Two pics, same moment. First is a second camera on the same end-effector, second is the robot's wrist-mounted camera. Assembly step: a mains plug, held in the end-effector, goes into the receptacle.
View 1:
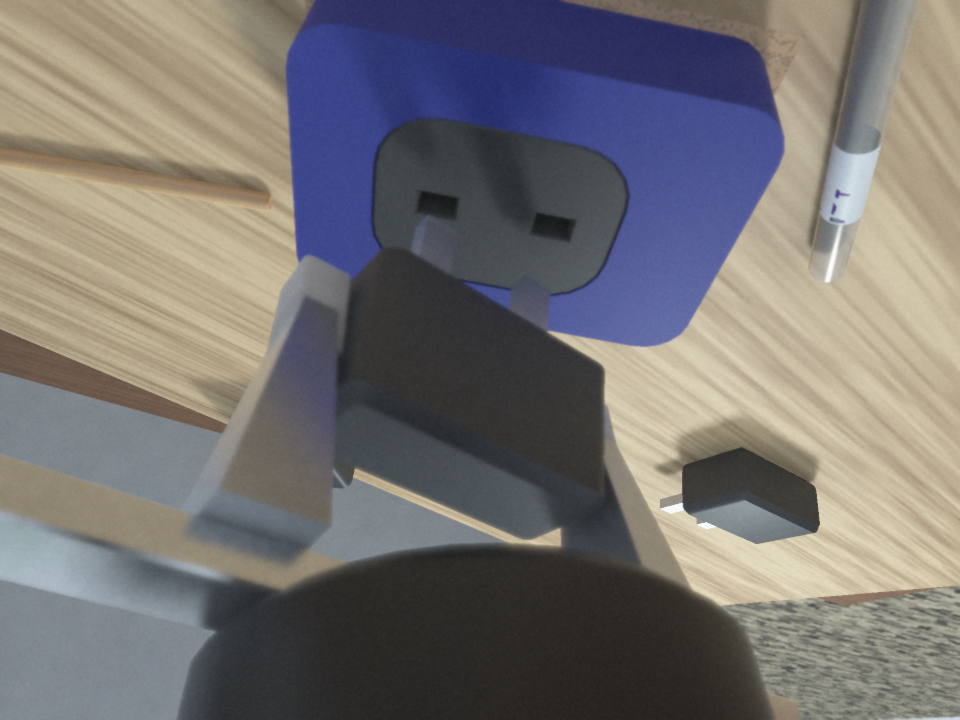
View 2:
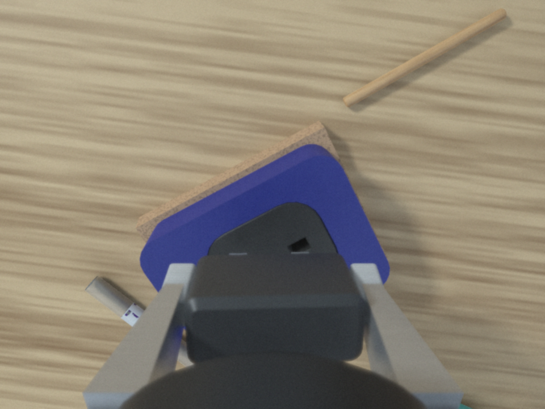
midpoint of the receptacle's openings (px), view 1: (495, 216)
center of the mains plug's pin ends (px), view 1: (486, 257)
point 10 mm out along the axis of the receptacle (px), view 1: (489, 252)
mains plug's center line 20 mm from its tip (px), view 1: (473, 340)
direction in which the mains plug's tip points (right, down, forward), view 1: [0.11, -0.78, 0.61]
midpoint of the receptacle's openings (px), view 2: (273, 260)
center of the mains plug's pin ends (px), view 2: (269, 257)
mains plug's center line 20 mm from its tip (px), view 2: (271, 284)
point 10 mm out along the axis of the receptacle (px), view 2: (275, 273)
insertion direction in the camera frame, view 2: [-0.06, -0.32, 0.95]
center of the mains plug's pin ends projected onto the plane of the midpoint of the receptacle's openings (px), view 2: (268, 249)
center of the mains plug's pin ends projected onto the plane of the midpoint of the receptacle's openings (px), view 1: (489, 235)

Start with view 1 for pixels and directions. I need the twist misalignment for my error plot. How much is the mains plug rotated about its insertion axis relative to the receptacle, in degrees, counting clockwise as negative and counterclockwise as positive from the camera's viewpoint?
-27.9°

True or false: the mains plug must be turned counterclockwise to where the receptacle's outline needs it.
True

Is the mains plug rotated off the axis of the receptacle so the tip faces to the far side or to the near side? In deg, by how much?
1.2° to the near side

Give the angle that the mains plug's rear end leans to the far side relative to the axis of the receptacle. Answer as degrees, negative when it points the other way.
1.2

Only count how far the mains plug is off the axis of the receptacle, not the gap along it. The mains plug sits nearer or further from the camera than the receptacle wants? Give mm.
Further, 4.9 mm.

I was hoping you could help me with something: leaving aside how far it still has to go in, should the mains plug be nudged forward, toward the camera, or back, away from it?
forward

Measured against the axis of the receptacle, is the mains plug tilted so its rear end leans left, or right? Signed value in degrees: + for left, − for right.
0.1

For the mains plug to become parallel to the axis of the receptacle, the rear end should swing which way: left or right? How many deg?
0.1° right

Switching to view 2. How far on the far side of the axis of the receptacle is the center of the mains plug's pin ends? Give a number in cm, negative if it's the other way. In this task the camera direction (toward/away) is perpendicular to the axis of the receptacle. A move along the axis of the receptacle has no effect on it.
-0.46
